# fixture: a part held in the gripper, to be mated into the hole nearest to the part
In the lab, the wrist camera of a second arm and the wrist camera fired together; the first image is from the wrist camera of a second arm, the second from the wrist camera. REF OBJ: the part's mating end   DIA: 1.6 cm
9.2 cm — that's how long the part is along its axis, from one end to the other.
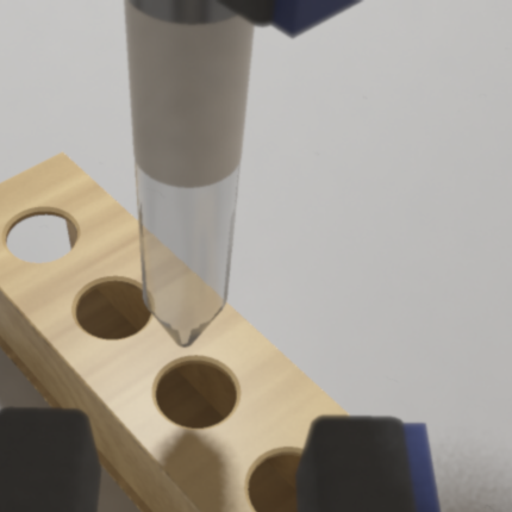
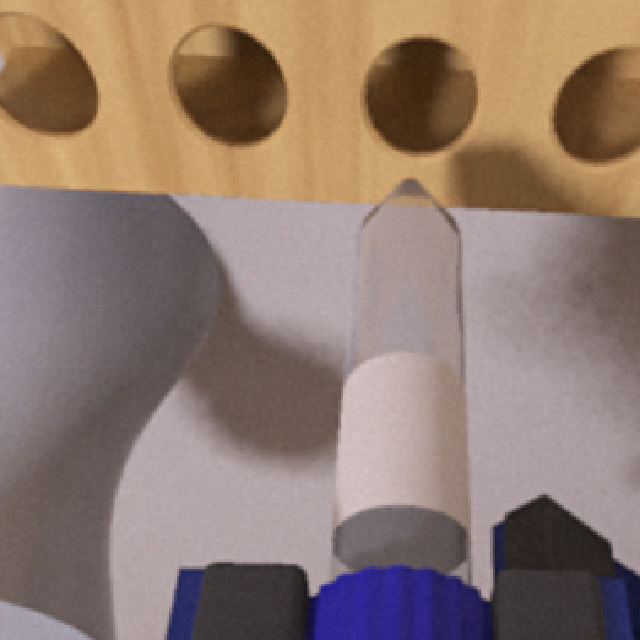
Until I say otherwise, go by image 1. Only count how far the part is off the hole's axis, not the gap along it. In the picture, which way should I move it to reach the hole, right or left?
right

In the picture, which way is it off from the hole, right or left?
left

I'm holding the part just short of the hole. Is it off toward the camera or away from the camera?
It's off toward the camera.

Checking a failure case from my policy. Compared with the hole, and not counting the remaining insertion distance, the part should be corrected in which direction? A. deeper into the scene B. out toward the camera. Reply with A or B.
A
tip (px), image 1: (184, 339)
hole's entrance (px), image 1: (196, 391)
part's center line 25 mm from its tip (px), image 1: (186, 251)
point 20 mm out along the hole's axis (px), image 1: (198, 338)
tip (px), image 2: (410, 189)
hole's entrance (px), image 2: (421, 103)
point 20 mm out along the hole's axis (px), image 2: (420, 173)
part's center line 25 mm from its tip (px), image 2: (407, 294)
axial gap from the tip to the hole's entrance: 20.2 mm
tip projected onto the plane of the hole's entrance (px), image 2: (412, 119)
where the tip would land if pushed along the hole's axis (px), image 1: (183, 393)

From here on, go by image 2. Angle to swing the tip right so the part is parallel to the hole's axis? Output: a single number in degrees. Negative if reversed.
0

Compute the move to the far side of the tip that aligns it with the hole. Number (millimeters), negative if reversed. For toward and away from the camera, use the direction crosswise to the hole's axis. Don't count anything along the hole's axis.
-2.6

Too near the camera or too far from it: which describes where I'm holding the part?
Too far from it.
